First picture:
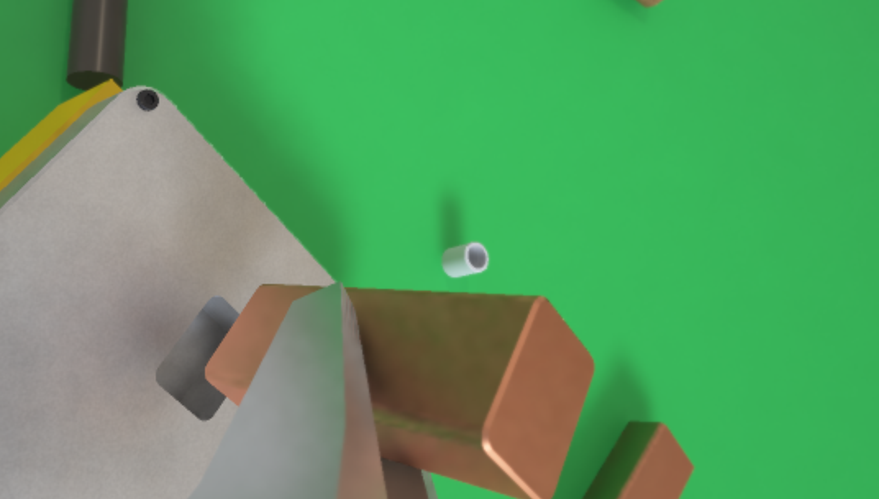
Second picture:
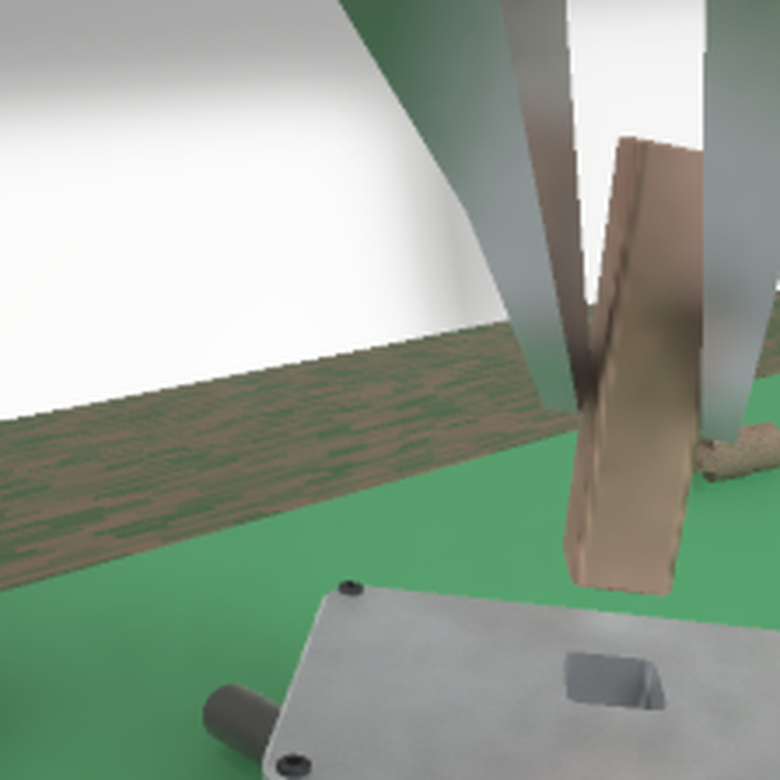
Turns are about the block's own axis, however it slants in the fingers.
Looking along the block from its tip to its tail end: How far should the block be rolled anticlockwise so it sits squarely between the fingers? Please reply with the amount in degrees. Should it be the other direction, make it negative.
18
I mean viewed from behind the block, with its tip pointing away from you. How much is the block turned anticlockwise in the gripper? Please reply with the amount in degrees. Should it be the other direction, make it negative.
18
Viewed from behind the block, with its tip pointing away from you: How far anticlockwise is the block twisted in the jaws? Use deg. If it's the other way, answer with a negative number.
18
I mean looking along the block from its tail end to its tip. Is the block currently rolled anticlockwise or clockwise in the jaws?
Anticlockwise
